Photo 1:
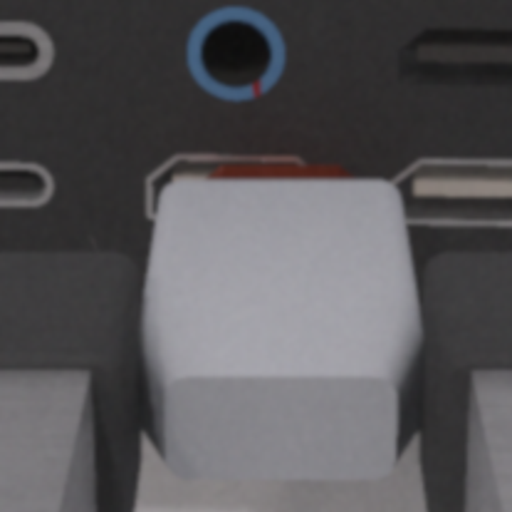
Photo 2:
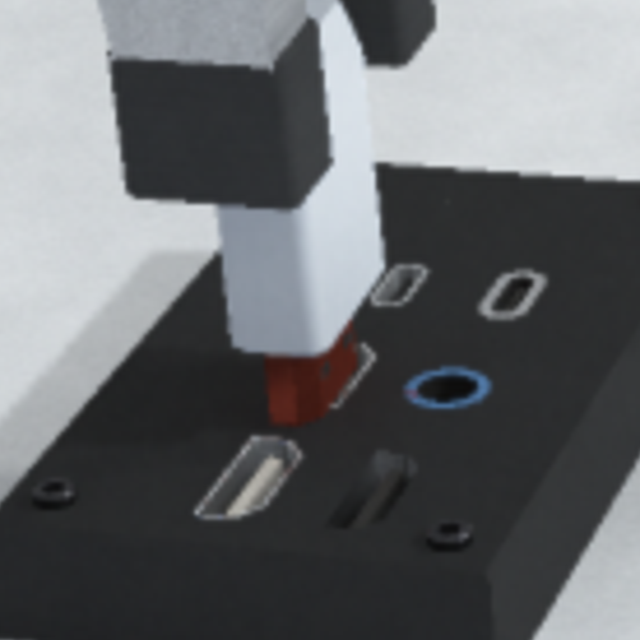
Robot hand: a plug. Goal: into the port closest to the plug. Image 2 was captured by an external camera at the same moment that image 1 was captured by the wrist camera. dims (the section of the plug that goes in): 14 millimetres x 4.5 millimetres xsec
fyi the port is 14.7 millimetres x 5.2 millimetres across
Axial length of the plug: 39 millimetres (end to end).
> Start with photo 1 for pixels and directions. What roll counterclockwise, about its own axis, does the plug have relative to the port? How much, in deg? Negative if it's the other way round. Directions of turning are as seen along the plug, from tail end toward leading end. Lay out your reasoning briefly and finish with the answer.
Across its leading end, its midline runs from (198, 188) to (362, 188)
Matched to the port, that would run from (198, 188) to (362, 188)
So it's rolled about 0°
=> 0

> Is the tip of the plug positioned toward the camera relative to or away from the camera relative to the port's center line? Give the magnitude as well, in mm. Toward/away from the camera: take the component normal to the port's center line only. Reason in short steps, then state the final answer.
Photo 1: leading end at (280, 188), port at (237, 188)
Photo 2: leading end at (318, 391), port at (329, 377)
Let g be the gap along the axis, d the offset away from photo 1's camera, and s the offset to the right in photo 1
s ≈ 3.7 mm
In photo 1 it looks -0.6 mm out along the axis: 0.4 g + 0.92 d - 0.03 s = -0.6
In photo 2 it looks -1.2 mm out along the axis: 0.89 g + 0.22 d - 0.39 s = -1.2
Solving: g = 0.5 mm, d = -0.7 mm
=> Toward, 0.7 mm

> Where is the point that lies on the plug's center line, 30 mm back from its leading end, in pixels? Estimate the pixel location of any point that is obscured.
(280, 362)

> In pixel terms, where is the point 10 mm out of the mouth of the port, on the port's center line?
(228, 238)

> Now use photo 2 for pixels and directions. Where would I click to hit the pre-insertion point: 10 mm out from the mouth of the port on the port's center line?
(321, 284)

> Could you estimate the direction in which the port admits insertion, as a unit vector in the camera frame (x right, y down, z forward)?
[0.08, 0.92, 0.39]

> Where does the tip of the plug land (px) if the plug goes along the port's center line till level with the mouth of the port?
(319, 395)

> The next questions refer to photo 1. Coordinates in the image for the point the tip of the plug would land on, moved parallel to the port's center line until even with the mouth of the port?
(280, 186)
